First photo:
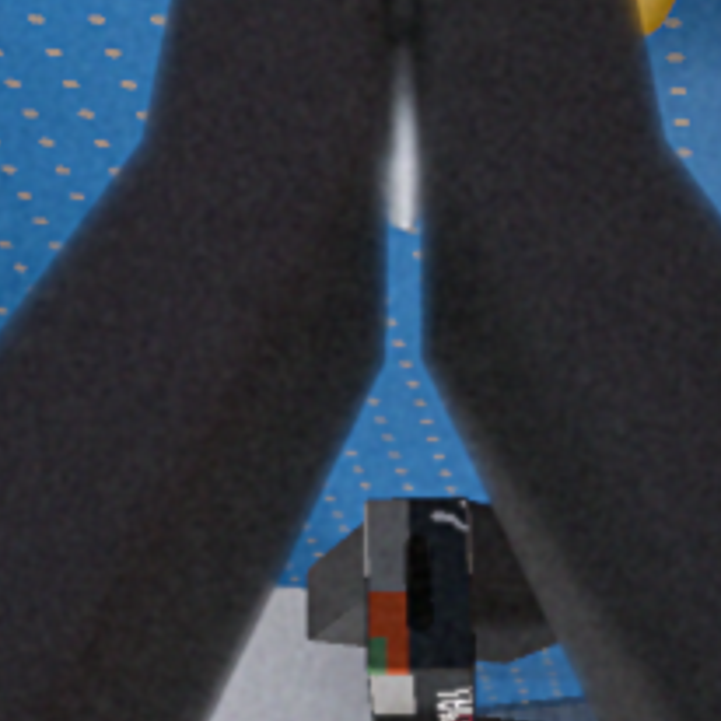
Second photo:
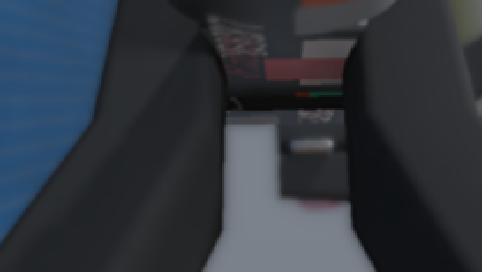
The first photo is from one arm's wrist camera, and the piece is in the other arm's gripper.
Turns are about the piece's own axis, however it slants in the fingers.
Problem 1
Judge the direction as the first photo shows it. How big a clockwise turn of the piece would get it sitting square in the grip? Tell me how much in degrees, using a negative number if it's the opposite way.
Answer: 0.0

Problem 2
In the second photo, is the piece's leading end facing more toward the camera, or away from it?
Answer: Away

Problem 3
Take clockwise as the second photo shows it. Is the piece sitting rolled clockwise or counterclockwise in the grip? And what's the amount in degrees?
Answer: 0.0 degrees
